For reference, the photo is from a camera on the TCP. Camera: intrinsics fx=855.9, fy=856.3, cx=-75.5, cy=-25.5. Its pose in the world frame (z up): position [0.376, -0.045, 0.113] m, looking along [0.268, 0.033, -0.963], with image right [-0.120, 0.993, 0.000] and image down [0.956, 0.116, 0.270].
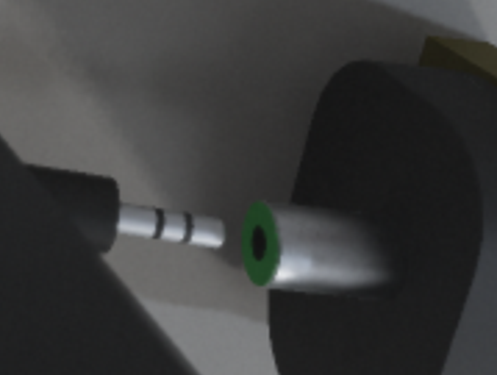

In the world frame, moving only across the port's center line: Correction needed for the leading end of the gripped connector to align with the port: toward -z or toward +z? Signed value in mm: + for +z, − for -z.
1

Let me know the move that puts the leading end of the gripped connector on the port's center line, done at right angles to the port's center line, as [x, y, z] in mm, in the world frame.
[-0.1, 0.0, 1.4]

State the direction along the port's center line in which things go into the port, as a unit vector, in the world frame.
[0.00, 1.00, 0.00]

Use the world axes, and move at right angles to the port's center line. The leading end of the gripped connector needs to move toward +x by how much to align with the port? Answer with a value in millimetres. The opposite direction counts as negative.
0

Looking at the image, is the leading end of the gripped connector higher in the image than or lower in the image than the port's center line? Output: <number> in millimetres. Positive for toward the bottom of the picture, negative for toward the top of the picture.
-1

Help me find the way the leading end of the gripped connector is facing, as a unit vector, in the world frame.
[0.06, 1.00, -0.01]

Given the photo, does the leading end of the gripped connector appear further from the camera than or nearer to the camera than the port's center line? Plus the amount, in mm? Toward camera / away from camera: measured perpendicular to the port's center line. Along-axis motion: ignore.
further, 1 mm

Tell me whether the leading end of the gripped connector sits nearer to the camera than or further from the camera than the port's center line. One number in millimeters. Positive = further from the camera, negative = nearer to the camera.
1
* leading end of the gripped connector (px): [221, 233]
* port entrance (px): [259, 243]
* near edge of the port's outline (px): [266, 244]
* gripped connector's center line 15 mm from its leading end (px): [99, 213]
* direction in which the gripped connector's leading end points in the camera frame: [0.98, 0.17, 0.06]
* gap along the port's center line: 4 mm
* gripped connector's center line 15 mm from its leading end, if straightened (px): [97, 220]
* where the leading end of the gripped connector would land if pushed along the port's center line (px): [254, 237]
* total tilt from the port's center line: 3.7 degrees
